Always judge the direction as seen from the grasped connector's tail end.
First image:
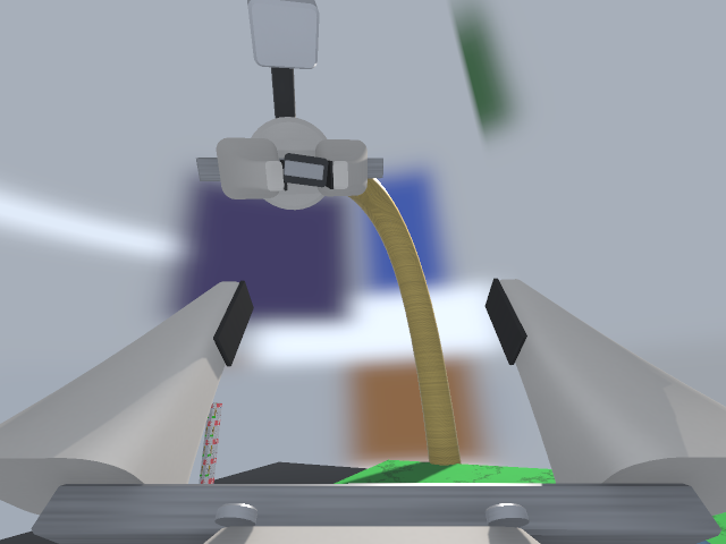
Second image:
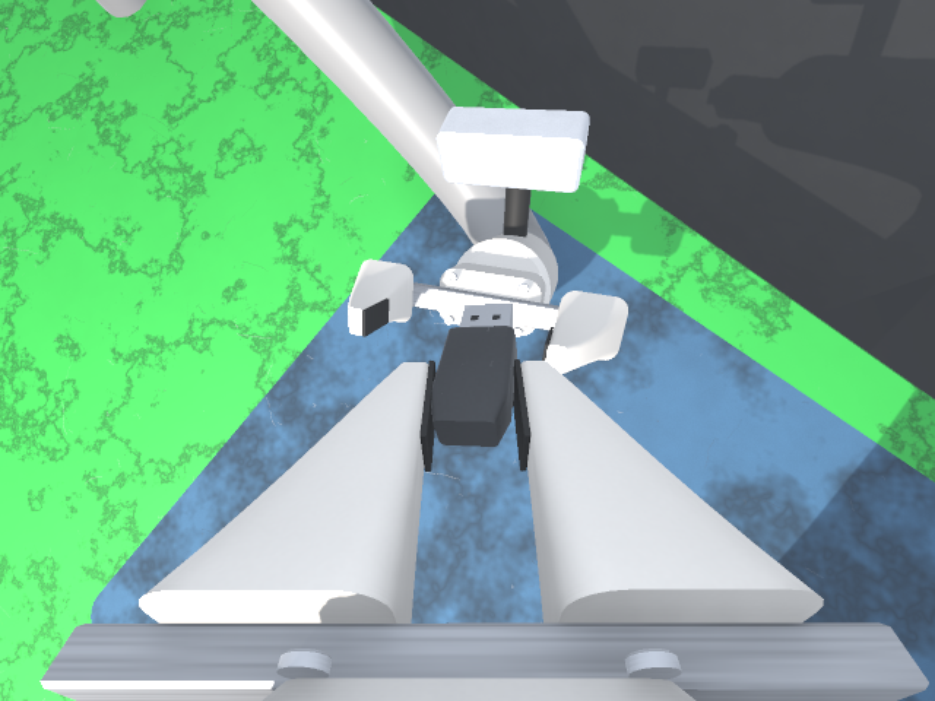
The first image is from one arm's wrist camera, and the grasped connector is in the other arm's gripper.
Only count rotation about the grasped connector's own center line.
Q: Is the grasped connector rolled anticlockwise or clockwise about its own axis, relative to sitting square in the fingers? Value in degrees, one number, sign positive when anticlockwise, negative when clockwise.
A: 8
